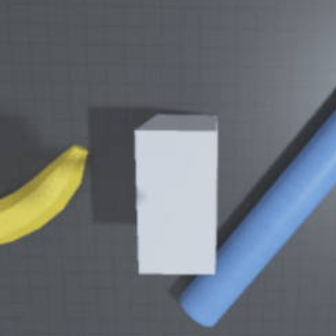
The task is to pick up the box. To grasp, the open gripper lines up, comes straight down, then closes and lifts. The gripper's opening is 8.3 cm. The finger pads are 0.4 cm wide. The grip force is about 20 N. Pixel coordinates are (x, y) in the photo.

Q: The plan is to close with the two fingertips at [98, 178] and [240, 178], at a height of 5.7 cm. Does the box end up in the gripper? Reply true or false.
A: true
